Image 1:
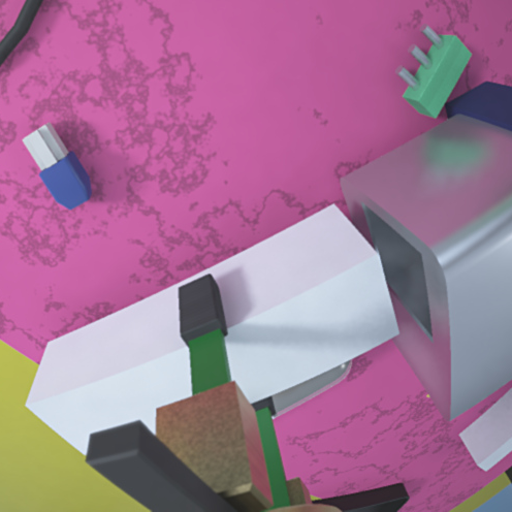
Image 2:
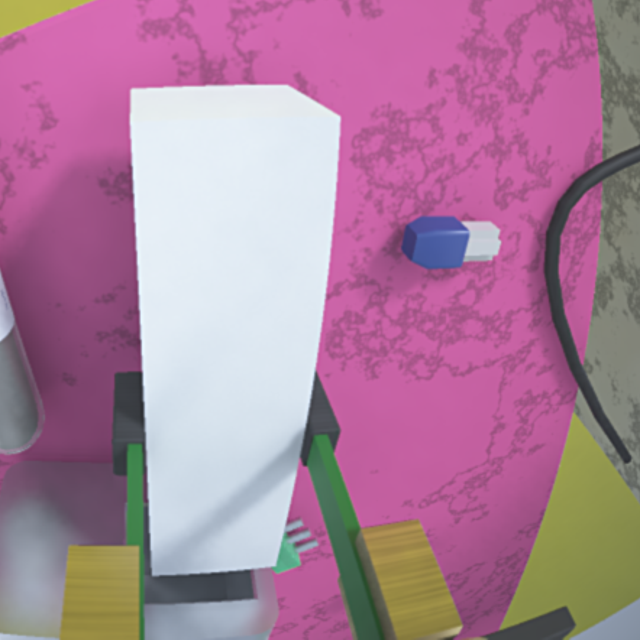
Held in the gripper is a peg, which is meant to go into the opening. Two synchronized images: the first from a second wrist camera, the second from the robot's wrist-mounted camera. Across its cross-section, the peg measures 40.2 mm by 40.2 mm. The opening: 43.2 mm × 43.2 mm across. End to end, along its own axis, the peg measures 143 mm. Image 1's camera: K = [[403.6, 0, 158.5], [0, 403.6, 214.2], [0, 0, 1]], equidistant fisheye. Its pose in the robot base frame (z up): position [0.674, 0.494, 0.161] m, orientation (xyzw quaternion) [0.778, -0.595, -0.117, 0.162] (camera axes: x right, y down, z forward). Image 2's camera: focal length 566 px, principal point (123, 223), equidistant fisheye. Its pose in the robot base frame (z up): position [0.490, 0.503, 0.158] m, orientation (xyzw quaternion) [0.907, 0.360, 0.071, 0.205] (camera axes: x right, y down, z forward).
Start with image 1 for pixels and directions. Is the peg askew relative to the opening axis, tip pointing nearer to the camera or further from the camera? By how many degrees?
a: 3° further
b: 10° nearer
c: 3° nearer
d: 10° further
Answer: c
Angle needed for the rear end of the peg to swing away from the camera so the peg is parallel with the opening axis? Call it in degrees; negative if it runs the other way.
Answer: -3
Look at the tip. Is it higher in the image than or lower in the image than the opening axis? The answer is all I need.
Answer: Higher
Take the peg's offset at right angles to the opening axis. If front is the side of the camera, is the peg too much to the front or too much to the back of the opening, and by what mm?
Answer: Too much to the front, 2 mm.
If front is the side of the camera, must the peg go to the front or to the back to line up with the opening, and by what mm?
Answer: To the back, 2 mm.
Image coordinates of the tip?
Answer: (367, 267)
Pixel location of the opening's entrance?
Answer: (398, 270)
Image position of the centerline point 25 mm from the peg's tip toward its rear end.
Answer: (310, 297)
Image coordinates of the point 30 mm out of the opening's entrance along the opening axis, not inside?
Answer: (332, 307)
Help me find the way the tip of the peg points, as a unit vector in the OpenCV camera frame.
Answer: [0.86, -0.46, -0.23]
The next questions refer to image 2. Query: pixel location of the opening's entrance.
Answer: (187, 549)
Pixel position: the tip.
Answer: (208, 525)
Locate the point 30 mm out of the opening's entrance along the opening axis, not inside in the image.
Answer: (193, 502)
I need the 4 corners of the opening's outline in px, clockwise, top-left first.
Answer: (127, 504), (240, 501), (254, 597), (125, 602)
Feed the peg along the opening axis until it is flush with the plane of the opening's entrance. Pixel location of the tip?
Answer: (206, 542)
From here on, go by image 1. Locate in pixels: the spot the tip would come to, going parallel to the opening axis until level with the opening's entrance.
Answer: (391, 253)
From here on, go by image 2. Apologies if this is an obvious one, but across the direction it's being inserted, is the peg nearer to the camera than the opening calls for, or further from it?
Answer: further
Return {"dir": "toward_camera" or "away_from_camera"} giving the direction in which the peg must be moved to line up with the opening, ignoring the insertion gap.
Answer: {"dir": "toward_camera"}
